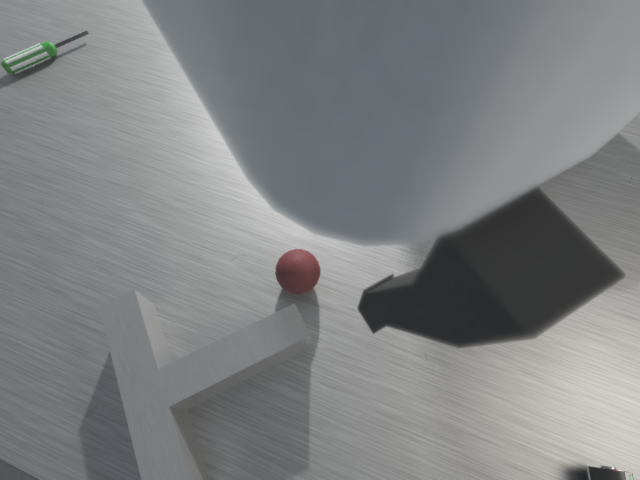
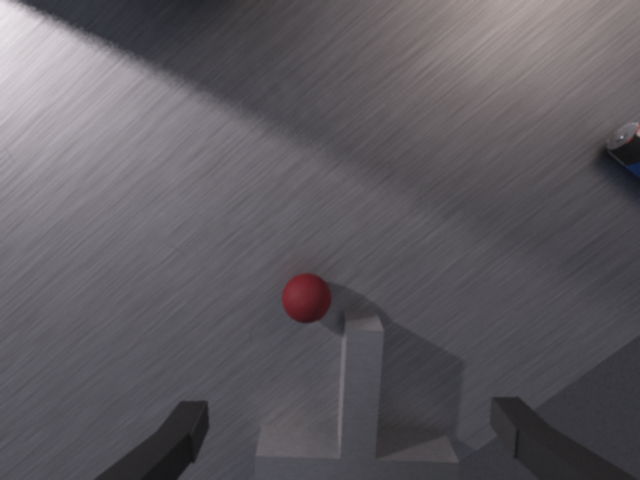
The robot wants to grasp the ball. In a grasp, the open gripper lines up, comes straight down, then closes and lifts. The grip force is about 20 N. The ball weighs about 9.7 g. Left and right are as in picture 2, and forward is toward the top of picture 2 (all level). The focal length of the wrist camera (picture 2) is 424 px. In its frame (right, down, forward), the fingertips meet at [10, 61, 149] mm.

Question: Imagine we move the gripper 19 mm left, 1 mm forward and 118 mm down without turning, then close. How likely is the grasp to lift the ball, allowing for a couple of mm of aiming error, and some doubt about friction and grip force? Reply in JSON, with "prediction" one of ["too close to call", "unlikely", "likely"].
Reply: {"prediction": "too close to call"}

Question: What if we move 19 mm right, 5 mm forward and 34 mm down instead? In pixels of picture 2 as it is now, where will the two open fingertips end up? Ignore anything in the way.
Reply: [273, 357] and [504, 354]

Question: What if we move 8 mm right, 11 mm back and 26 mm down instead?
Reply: [246, 402] and [483, 399]
